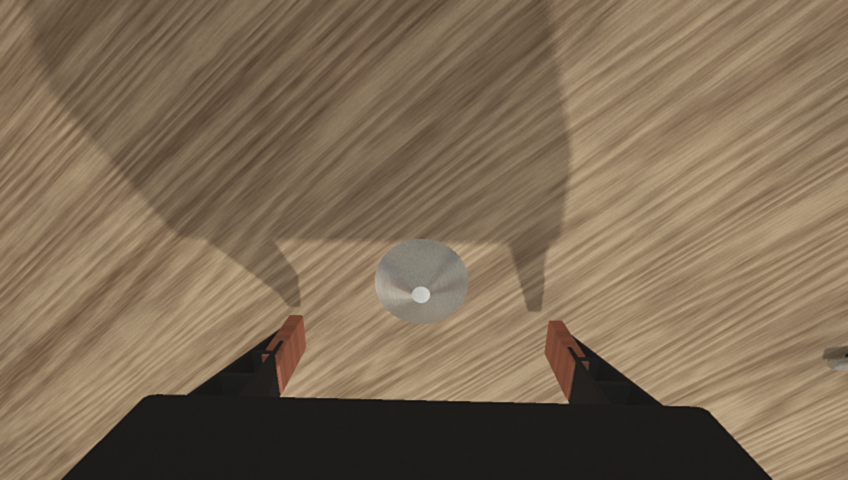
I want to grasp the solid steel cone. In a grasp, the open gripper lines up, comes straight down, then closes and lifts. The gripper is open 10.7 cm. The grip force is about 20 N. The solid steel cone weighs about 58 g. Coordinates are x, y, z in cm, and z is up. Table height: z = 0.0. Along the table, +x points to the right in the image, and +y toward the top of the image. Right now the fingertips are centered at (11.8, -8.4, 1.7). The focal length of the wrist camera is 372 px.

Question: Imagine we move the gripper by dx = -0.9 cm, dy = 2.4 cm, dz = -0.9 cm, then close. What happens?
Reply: It slips out of the fingers as they lift.

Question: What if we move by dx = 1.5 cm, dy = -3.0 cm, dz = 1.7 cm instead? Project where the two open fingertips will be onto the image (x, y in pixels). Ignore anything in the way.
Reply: (335, 415) and (586, 420)

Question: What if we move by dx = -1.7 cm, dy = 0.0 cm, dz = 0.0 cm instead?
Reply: (267, 331) and (508, 336)

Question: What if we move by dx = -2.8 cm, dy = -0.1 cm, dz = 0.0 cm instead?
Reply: (243, 332) and (483, 337)

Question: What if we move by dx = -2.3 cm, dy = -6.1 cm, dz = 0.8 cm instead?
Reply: (265, 451) and (489, 457)
